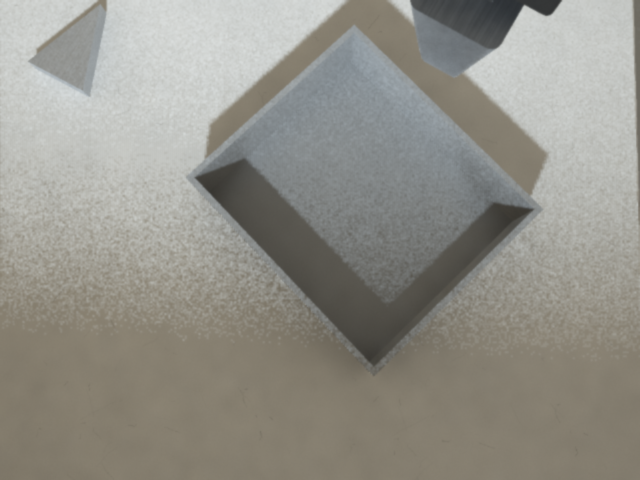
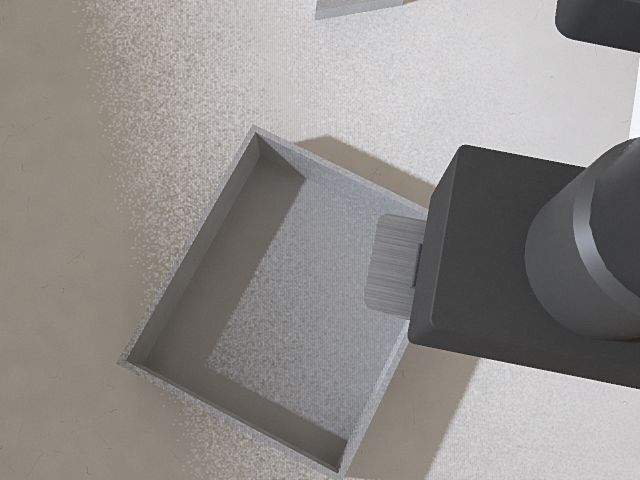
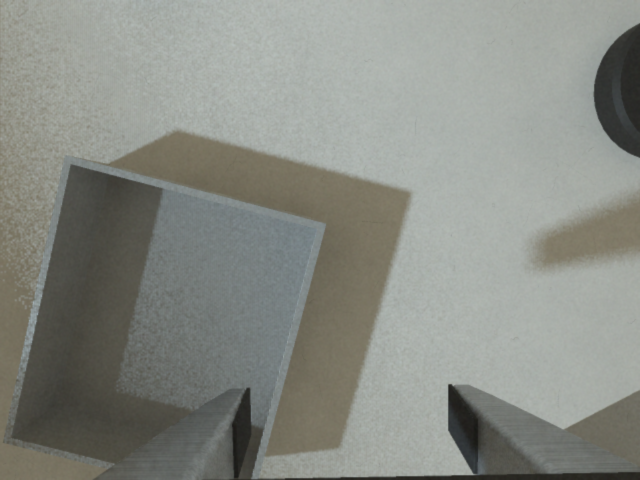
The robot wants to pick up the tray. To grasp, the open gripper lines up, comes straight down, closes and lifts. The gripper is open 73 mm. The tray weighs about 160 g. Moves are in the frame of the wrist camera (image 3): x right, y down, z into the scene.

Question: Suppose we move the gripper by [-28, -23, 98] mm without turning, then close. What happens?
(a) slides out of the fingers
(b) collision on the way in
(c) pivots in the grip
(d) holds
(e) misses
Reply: d
